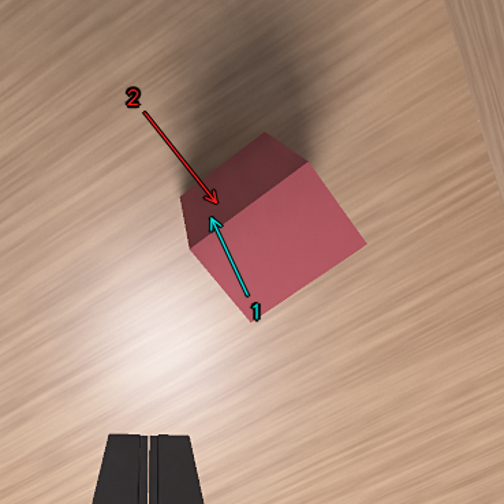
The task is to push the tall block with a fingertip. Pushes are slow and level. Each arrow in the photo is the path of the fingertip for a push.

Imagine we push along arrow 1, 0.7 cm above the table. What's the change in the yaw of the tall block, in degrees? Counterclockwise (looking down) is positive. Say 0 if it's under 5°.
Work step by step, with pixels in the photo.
The push goes from (247, 295) to (211, 218).
In the photo, it goes mostly up.
The center of mass is at (258, 216). Projected to the push's height, it's at (246, 198).
The push's line passes left of the center of mass.
Pushing up, left of the center of mass, turns it clockwise.
Answer: -40
